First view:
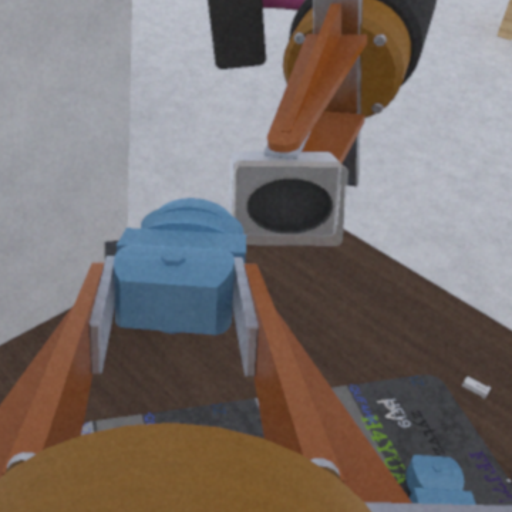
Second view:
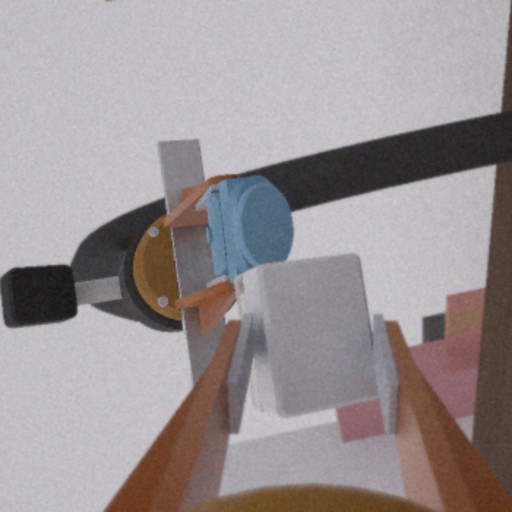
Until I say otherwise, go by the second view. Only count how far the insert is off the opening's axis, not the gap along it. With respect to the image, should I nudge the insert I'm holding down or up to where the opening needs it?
down
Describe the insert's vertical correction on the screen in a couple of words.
Move it down
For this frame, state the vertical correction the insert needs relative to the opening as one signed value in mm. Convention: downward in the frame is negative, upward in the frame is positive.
-32 mm
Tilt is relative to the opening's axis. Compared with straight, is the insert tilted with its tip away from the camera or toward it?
It's tilted with its tip toward the camera.
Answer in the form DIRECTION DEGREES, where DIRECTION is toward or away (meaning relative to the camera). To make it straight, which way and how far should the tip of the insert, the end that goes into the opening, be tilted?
away 4
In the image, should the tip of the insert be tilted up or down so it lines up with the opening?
up
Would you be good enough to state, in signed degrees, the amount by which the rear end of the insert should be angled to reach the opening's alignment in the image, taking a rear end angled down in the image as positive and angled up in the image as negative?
+7°
